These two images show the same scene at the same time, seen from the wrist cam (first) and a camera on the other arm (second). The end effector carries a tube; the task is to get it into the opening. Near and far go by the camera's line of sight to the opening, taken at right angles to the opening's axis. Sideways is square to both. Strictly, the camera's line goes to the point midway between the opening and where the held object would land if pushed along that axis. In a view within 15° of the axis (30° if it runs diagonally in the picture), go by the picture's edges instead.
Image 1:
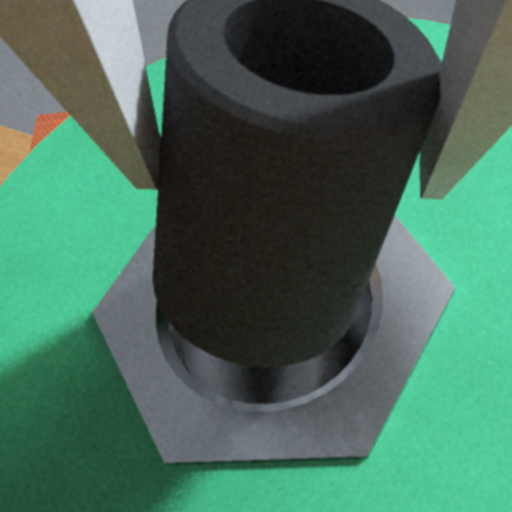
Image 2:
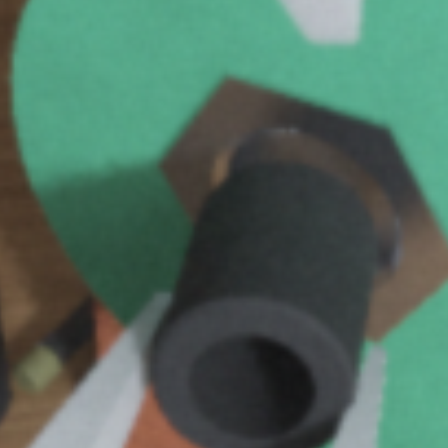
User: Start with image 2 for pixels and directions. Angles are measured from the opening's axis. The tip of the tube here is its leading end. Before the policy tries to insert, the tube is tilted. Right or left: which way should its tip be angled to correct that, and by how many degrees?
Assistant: Right, 11.9 degrees

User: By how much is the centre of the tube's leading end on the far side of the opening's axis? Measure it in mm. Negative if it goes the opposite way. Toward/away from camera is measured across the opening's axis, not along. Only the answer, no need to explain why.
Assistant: 0

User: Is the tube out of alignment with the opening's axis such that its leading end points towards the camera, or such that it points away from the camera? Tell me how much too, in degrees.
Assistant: away, 18.8°

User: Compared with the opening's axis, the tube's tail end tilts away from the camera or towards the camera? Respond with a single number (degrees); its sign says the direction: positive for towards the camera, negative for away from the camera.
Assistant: 18.8

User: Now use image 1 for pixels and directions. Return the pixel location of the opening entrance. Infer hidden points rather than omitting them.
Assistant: (266, 300)

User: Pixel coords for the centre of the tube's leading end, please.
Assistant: (256, 279)

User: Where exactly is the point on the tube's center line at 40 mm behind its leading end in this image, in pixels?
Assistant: (299, 88)

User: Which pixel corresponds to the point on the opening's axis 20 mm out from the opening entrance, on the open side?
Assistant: (243, 243)

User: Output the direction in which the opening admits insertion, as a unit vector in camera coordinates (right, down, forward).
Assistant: [0.18, 0.50, 0.85]

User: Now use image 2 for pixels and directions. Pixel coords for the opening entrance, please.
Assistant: (306, 216)

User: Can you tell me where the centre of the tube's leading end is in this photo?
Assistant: (286, 241)

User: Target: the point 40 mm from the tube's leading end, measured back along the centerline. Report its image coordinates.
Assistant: (258, 362)

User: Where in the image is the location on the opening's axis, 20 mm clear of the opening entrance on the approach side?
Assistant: (259, 280)

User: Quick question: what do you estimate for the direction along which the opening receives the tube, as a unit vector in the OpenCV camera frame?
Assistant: [0.38, -0.60, 0.70]

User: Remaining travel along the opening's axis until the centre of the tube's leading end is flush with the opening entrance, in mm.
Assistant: 8 mm

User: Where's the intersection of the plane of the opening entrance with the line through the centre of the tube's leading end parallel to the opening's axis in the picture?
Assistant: (305, 216)

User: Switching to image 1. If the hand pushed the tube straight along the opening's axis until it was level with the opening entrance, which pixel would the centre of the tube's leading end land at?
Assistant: (265, 300)
